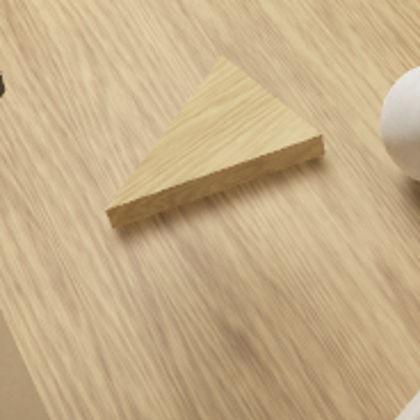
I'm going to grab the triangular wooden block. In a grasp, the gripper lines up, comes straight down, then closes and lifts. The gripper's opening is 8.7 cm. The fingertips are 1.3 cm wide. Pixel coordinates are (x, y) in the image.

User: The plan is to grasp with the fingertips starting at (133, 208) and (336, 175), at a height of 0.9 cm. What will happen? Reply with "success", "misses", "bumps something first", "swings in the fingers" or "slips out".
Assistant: bumps something first
